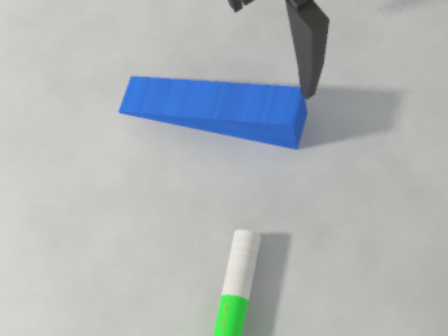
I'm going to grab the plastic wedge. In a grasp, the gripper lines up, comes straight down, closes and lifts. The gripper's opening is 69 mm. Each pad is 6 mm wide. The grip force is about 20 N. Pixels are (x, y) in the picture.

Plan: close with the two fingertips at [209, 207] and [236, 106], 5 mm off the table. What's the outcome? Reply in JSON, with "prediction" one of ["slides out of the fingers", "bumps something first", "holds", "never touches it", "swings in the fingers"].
{"prediction": "bumps something first"}
